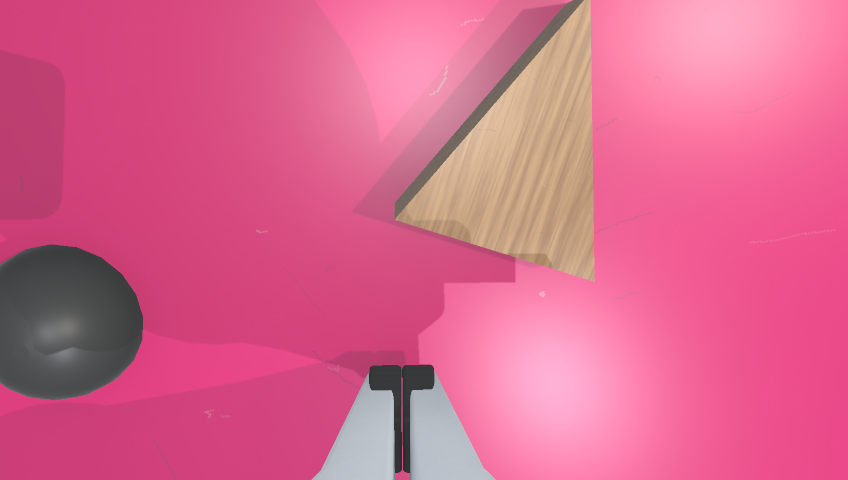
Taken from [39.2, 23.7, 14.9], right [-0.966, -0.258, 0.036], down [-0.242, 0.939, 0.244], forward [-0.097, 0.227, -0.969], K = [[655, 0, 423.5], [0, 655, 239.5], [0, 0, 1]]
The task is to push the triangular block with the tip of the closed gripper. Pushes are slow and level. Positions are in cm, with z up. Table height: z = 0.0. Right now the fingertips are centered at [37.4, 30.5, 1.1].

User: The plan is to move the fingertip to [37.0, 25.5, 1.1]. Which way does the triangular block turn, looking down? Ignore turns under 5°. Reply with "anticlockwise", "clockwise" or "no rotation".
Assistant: clockwise

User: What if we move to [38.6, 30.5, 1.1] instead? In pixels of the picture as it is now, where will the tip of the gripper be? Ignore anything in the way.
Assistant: [350, 378]
